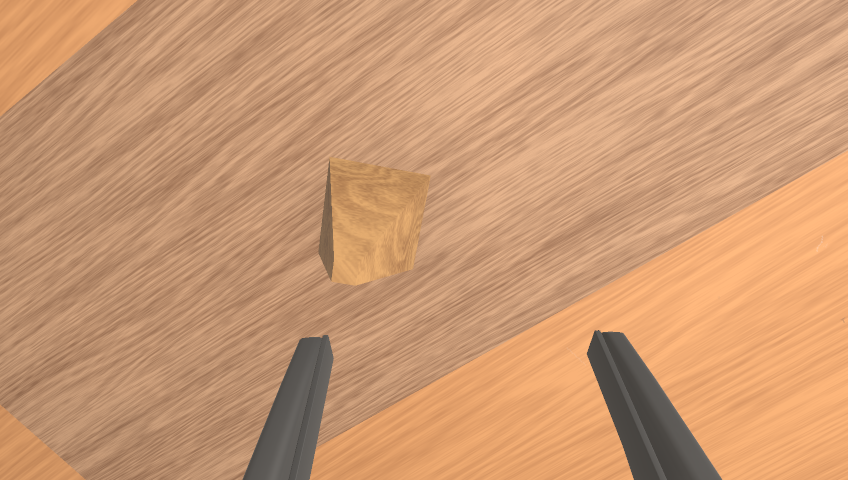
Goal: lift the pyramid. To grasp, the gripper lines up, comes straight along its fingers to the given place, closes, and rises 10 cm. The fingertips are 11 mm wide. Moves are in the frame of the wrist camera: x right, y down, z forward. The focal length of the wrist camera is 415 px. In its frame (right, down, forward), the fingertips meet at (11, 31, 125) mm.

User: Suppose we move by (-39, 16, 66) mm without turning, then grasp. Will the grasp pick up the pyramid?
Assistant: No.
